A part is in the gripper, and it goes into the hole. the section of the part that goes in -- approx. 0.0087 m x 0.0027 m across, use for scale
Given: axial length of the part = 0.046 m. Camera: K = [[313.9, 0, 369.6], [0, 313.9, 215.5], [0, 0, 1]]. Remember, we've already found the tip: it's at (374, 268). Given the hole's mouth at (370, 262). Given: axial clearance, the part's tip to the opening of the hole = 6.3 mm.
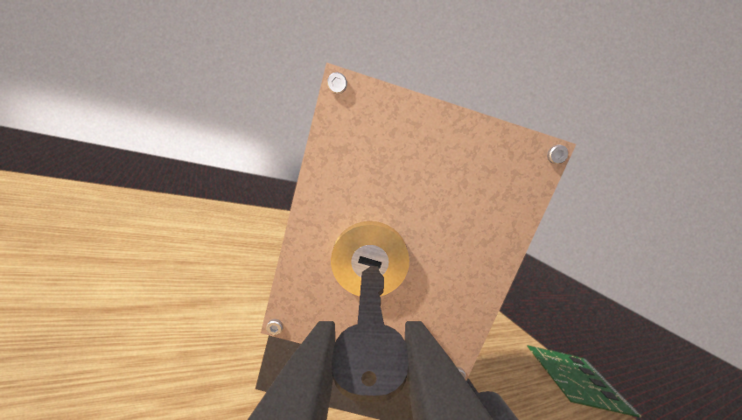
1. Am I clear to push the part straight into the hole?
Not yet. Tilt the part's rear end 2 degrees to the right and 21 degrees nearer to the camera, pivoting on its tip. Turn it 17 degrees clockwise, as seen from its rear end. Move the part 2 mm to the left. Then slide it straight in.
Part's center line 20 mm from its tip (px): (372, 313)
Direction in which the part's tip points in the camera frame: [0.04, -0.59, 0.81]
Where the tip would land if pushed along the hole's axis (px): (374, 261)
